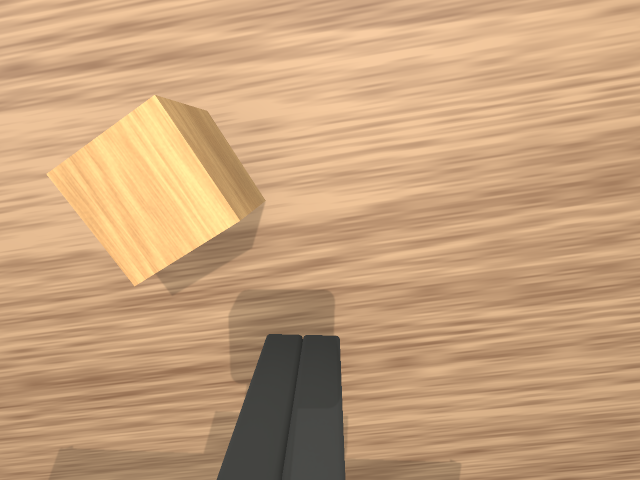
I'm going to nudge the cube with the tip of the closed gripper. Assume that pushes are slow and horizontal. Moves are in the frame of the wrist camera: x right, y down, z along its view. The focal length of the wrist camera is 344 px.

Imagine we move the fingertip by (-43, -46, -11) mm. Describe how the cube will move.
It slides, and turns clockwise by about 30° (seen from above).

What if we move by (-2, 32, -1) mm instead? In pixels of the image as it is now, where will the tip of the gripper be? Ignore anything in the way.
(297, 430)

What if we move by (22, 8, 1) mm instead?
(358, 365)

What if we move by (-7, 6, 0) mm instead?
(285, 361)
